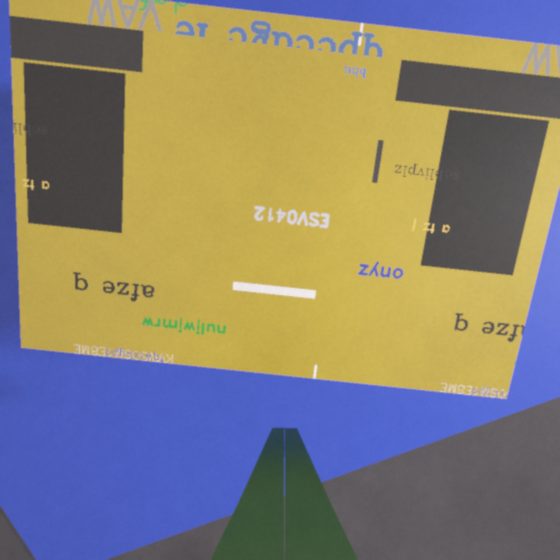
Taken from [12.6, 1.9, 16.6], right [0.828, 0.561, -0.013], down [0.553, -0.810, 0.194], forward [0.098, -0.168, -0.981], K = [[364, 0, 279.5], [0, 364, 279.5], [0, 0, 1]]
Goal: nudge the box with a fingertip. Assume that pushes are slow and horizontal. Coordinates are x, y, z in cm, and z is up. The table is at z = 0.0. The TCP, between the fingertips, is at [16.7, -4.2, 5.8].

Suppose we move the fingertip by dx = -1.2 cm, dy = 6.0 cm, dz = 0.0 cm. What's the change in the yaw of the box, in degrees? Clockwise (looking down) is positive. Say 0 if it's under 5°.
-20

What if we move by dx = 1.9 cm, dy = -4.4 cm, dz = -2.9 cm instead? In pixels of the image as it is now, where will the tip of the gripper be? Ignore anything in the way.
[262, 489]

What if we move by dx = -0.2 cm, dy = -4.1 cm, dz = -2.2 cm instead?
[224, 472]

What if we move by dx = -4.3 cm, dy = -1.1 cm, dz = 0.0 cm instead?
[156, 391]

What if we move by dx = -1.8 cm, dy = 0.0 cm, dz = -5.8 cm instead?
[254, 341]
